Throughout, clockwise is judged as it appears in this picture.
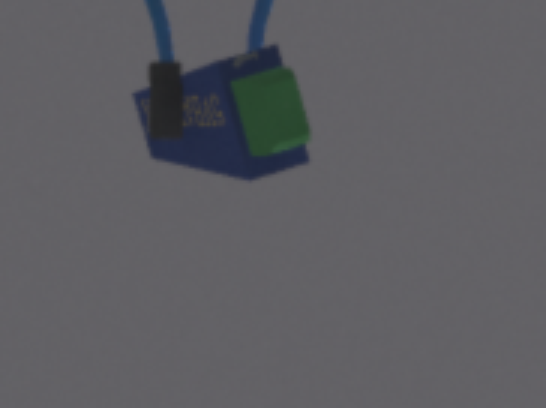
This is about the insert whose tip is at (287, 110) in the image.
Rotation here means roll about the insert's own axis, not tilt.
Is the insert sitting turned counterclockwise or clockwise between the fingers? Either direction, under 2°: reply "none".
counterclockwise

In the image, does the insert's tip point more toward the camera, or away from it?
toward
